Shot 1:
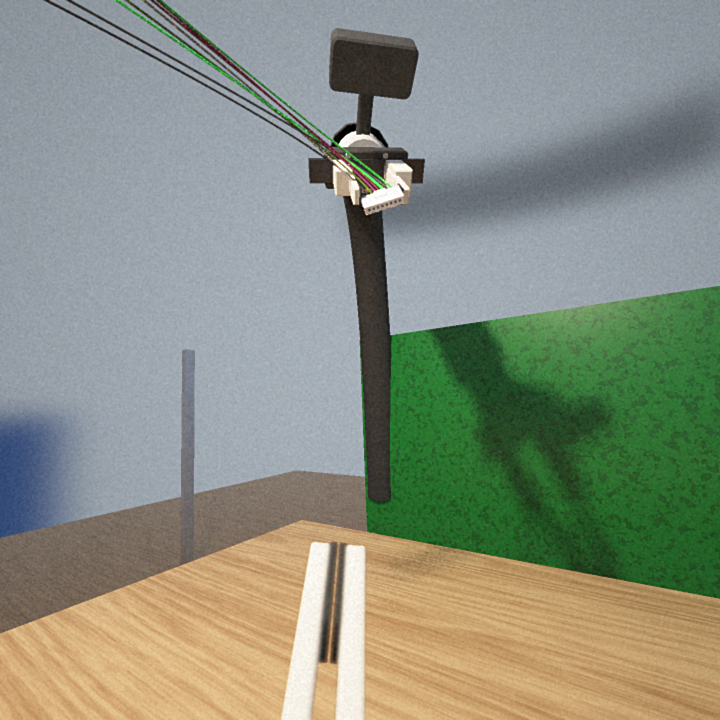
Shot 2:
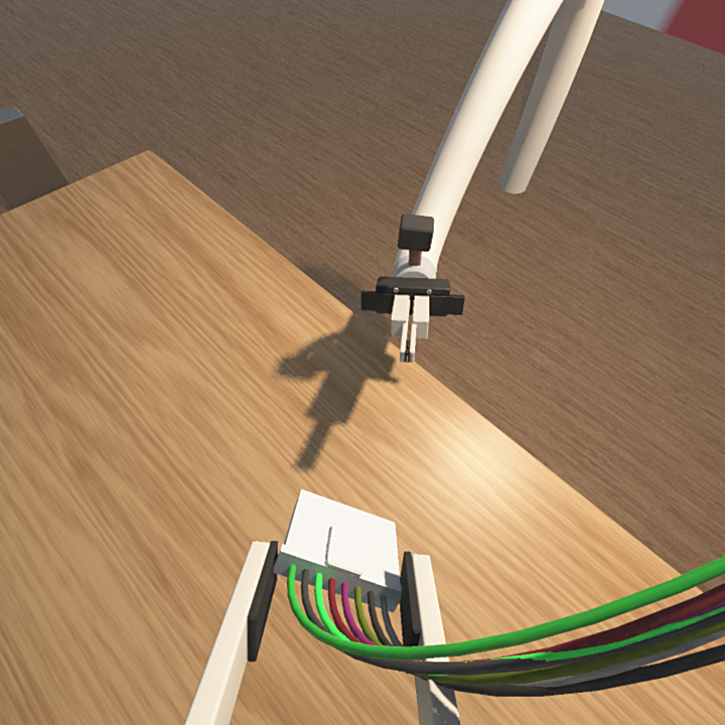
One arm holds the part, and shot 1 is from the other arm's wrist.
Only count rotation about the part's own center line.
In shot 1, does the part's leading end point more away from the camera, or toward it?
toward
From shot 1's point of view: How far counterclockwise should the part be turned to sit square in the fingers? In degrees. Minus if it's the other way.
-17
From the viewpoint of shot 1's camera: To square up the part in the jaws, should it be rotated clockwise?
yes
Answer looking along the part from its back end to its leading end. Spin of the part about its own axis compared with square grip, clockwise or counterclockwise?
clockwise
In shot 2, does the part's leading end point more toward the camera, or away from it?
away
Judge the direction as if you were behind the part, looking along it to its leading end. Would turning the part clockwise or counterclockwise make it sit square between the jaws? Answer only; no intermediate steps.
counterclockwise
